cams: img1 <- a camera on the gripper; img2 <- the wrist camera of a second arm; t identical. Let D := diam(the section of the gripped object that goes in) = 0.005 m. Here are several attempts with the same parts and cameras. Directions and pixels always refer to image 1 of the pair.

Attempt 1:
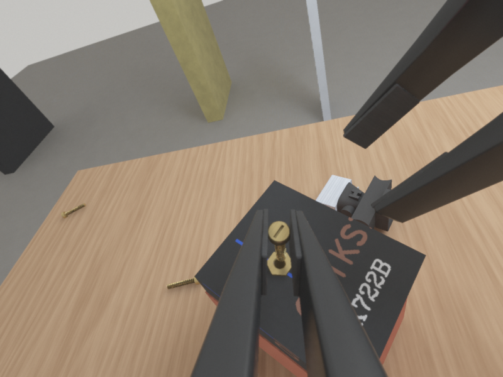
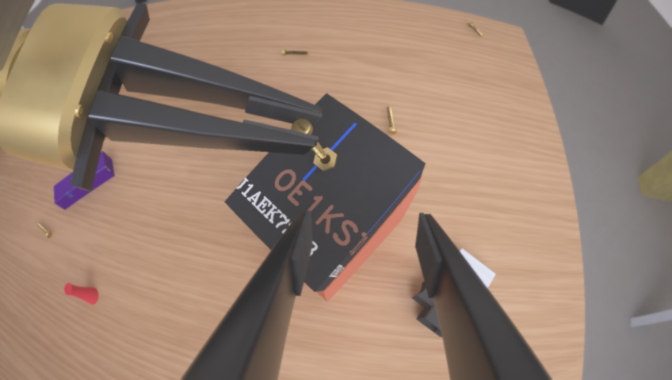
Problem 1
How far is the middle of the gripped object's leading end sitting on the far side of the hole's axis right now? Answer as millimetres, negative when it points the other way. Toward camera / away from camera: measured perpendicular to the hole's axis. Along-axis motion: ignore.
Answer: -0.2

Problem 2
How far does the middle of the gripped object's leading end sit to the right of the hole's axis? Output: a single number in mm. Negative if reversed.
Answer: 1.2
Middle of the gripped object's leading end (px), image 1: x=281, y=256
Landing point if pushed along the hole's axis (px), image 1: x=281, y=263
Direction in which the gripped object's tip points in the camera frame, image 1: [0.11, 0.50, 0.86]

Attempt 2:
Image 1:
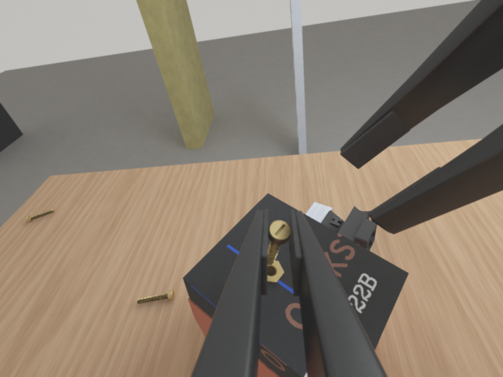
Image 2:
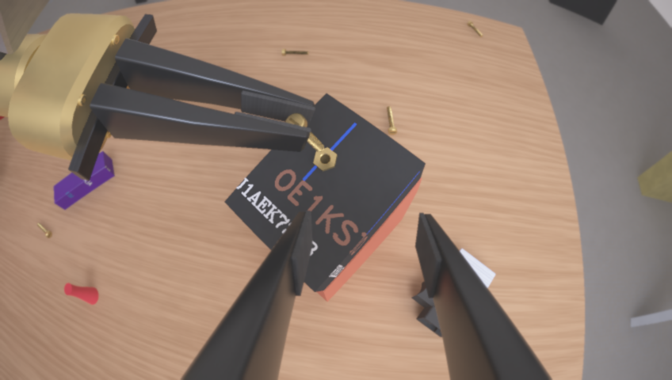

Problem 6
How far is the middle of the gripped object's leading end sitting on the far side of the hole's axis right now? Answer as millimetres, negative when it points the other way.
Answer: -1.0

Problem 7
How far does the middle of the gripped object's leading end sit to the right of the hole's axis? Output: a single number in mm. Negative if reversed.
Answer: -1.3
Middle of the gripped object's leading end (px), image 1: x=269, y=260
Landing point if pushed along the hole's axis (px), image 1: x=268, y=271
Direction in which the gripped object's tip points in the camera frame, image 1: [-0.08, 0.56, 0.82]

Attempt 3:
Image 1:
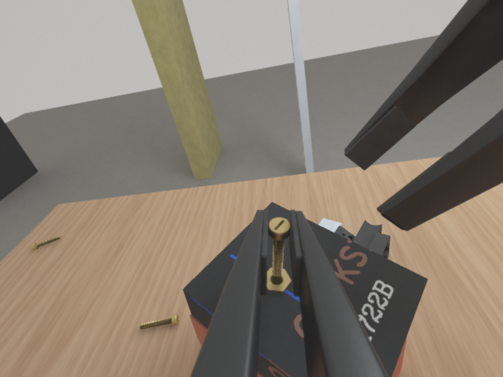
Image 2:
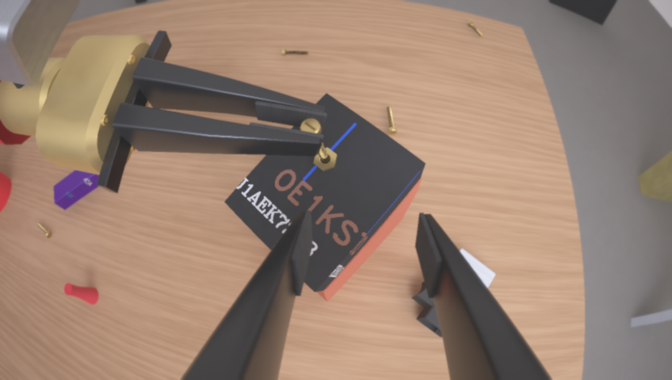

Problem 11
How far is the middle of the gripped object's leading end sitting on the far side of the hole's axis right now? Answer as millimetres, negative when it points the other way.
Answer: 0.0

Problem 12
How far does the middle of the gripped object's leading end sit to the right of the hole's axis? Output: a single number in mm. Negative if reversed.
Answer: 0.0
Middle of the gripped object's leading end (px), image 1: x=277, y=272
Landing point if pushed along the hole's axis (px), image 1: x=276, y=279
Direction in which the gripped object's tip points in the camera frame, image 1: [0.03, 0.75, 0.66]

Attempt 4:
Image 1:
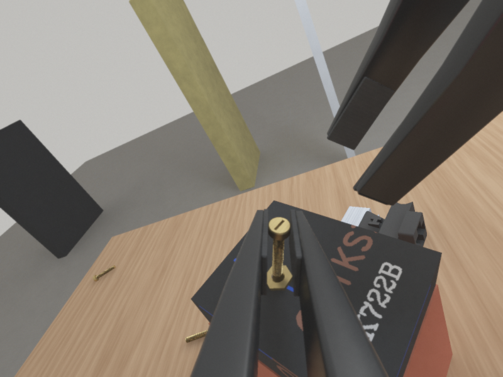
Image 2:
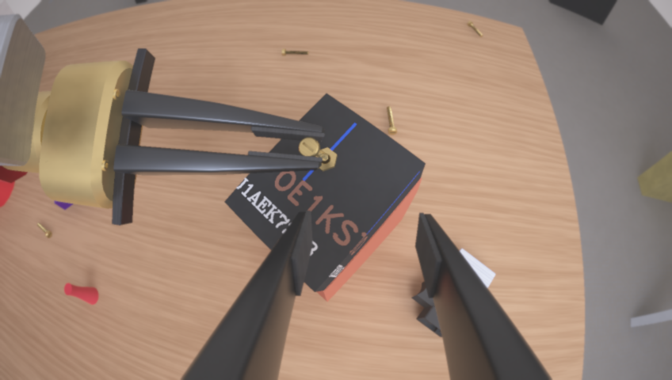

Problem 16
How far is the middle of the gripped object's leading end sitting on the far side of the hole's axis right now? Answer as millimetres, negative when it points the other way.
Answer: -0.1

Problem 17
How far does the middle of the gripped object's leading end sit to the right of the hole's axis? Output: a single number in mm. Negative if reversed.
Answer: 0.3
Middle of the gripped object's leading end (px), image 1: x=277, y=272
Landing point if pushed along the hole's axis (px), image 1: x=278, y=276
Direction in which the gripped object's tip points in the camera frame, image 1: [0.03, 0.75, 0.66]

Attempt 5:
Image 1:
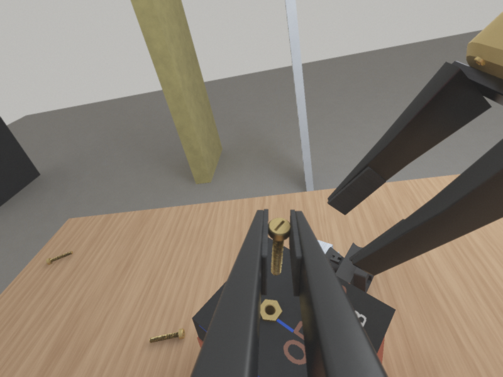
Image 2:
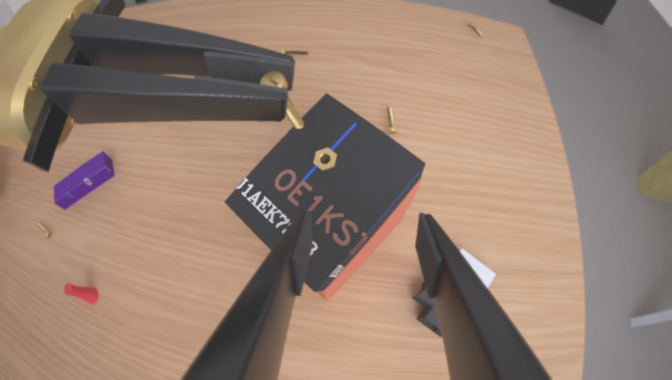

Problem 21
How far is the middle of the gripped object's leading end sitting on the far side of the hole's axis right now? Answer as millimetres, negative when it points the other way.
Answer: -3.4

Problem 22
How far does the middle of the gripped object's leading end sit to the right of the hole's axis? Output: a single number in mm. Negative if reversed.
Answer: 2.4
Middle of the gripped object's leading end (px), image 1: x=275, y=271
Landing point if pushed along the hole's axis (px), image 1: x=274, y=315
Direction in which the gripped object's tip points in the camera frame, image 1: [0.01, 0.73, 0.68]
